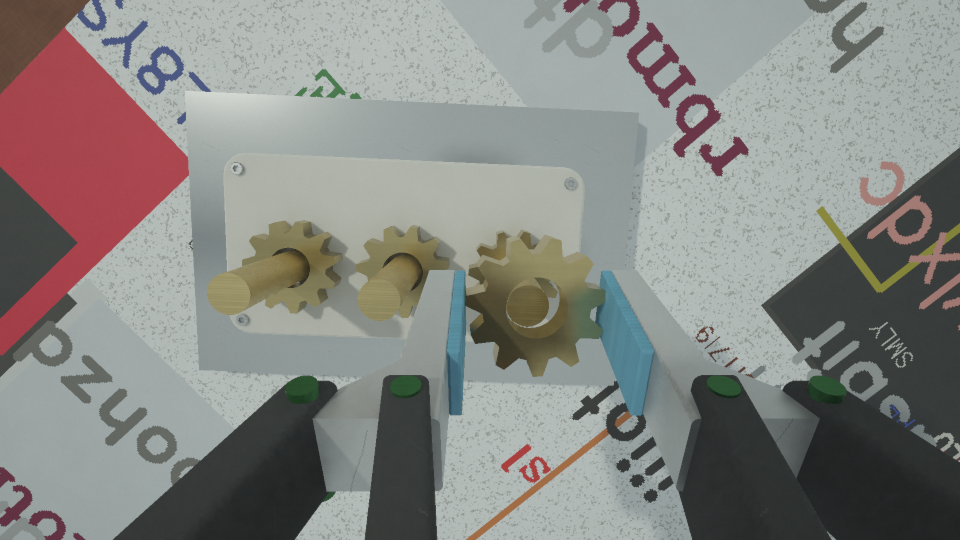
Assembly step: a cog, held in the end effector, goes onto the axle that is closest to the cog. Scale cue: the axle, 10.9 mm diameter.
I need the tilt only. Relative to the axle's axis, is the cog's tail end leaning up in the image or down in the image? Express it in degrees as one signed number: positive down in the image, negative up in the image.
-1
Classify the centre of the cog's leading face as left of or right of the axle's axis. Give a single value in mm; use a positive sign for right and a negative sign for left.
-0.2
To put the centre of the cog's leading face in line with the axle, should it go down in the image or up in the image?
Down
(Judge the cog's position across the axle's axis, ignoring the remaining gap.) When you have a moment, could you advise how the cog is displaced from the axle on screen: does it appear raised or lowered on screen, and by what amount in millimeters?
Raised, 3.5 mm
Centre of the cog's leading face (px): (530, 299)
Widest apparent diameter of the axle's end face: 43 px
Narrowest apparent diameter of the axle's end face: 41 px
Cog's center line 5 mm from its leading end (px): (534, 304)
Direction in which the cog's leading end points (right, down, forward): [-0.05, -0.15, 0.99]
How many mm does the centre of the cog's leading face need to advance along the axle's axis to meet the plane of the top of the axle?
Unclear when looking along the axis: roughly 0 to 10 mm. A look from the side would settle it.
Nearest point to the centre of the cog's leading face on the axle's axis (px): (531, 314)
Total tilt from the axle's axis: 2°
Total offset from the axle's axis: 3.5 mm
